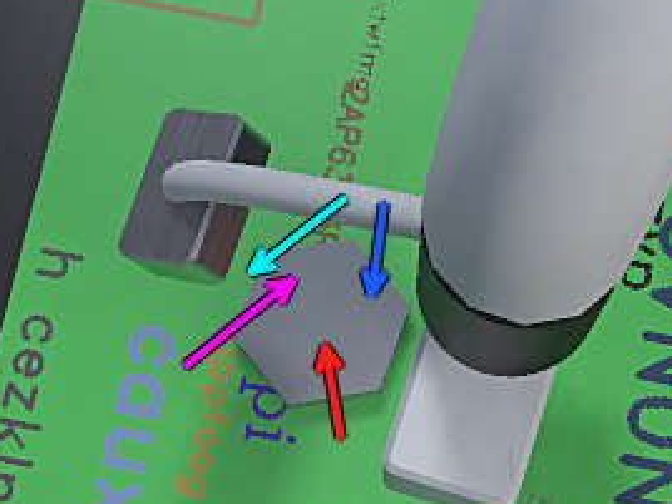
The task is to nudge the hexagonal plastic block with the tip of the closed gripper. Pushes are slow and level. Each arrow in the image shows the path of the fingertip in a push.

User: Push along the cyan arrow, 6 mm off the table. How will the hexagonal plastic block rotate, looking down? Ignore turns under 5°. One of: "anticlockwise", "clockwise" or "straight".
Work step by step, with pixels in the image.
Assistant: The push goes from [343, 199] to [252, 271].
In the image, it goes mostly left.
The center of mass is at [321, 323].
The push's line passes above the center of mass.
Pushing left, above the center of mass, turns it counterclockwise.
Answer: anticlockwise
